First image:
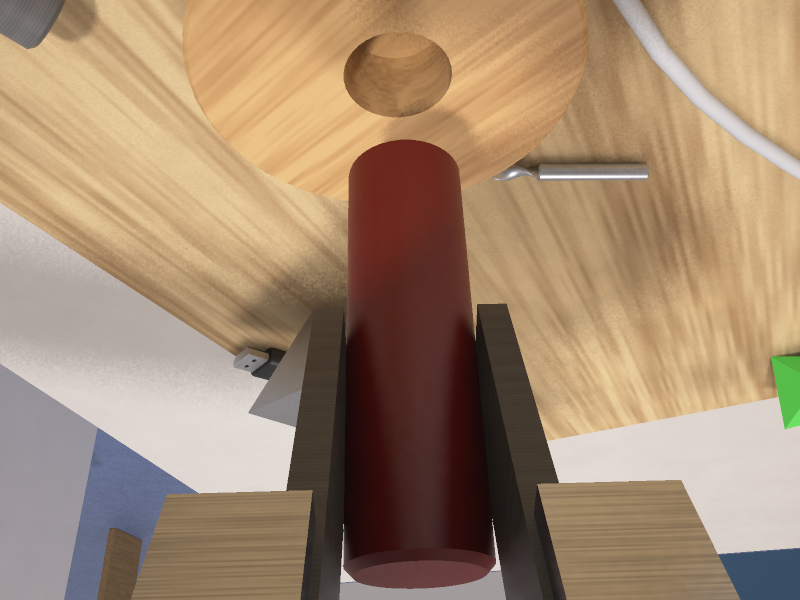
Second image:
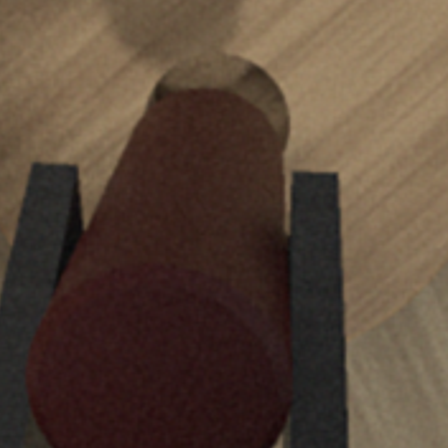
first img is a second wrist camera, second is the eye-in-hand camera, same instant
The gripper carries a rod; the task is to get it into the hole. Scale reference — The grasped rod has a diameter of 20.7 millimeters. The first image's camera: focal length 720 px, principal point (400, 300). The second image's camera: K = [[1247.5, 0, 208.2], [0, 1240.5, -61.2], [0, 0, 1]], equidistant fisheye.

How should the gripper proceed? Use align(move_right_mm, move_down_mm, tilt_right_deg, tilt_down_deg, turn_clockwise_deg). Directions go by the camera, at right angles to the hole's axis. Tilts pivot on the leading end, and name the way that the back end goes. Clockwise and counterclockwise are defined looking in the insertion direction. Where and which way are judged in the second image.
align(0.3, 0.5, 0, 0, 0)
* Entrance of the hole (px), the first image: (397, 77)
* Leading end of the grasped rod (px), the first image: (404, 174)
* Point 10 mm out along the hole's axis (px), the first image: (399, 112)
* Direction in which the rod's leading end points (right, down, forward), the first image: [-0.03, -0.85, 0.53]
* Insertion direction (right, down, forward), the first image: [-0.03, -0.85, 0.52]
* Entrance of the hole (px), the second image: (216, 124)
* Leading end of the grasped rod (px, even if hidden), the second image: (204, 162)
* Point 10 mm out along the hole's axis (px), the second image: (213, 139)
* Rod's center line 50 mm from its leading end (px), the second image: (177, 296)
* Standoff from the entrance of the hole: 25.8 mm
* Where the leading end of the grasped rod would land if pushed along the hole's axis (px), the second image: (214, 121)
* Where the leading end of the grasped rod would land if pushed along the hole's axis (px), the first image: (399, 79)
